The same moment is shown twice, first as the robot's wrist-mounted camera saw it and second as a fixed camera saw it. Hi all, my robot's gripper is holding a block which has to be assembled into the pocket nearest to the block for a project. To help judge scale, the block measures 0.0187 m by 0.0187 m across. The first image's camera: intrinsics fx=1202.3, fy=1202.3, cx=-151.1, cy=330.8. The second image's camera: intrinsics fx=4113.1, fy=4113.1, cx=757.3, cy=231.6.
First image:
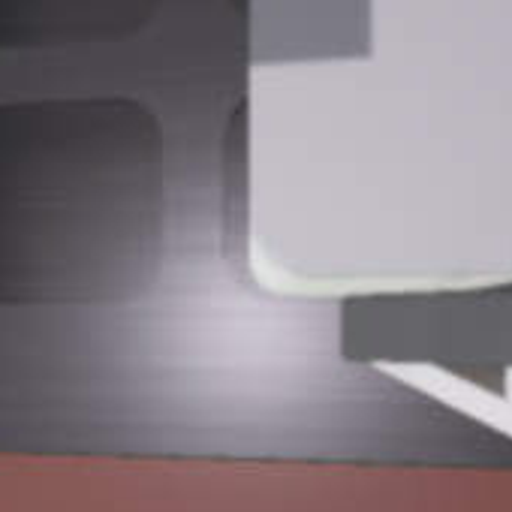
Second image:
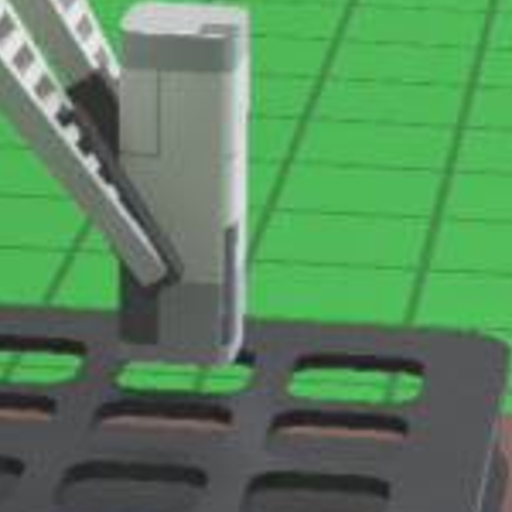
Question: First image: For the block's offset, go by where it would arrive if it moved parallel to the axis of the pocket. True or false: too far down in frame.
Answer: True
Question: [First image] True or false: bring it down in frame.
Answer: False
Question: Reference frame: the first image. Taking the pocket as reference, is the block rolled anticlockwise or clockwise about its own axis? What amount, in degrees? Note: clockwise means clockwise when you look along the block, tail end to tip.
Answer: 0°
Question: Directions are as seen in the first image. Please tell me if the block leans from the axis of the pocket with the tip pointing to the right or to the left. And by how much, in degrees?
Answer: 0°
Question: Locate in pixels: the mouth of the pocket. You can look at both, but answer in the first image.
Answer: (339, 193)
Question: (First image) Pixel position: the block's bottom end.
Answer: (351, 201)
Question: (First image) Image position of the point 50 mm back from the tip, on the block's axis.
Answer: (424, 111)
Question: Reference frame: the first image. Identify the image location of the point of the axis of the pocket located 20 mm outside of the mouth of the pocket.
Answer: (356, 167)
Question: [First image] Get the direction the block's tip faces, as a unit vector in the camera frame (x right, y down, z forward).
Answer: [0.31, 0.00, 0.95]
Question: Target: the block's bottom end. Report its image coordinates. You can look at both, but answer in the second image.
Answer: (180, 346)
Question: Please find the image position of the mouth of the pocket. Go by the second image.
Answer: (184, 366)
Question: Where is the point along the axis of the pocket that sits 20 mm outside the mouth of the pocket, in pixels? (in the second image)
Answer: (186, 249)
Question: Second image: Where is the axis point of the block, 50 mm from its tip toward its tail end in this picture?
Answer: (184, 49)
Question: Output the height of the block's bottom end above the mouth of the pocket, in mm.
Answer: 3.2 mm
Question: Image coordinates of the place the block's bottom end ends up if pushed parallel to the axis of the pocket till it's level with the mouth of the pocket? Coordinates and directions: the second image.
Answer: (180, 364)
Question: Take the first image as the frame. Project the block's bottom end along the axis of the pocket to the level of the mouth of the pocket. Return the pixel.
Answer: (349, 204)
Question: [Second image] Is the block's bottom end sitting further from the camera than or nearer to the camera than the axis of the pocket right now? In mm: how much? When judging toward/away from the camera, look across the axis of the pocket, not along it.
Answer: further, 1.3 mm
